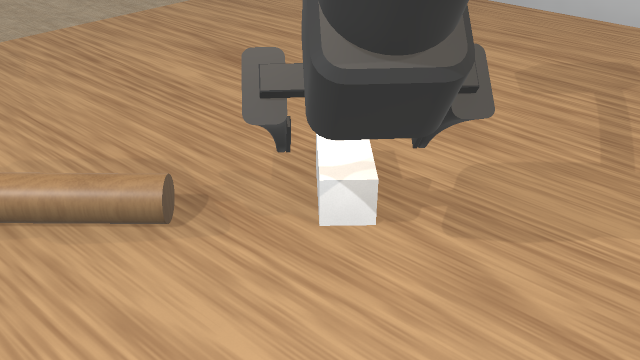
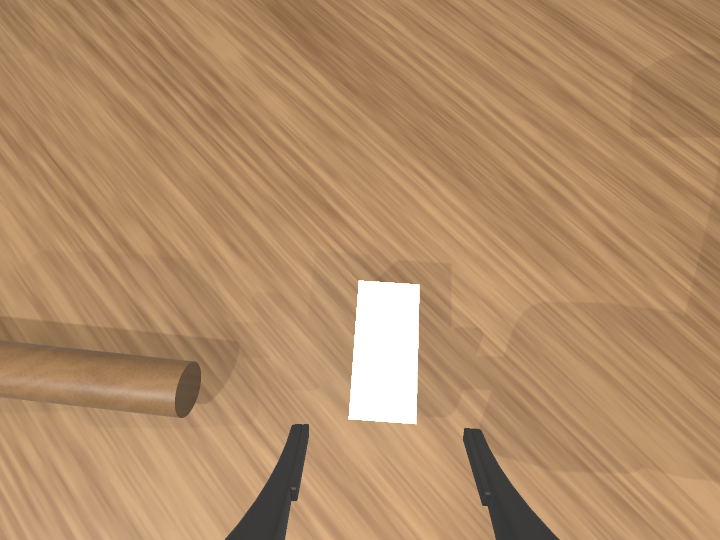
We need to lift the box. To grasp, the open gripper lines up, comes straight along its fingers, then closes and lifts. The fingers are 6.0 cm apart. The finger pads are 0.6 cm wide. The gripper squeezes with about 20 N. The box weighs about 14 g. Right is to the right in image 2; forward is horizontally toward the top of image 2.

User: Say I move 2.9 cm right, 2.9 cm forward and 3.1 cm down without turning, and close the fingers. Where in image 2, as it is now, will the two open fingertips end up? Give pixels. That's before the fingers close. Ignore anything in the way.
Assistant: (379, 360) and (502, 363)

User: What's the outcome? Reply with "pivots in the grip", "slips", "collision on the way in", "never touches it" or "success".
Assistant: collision on the way in
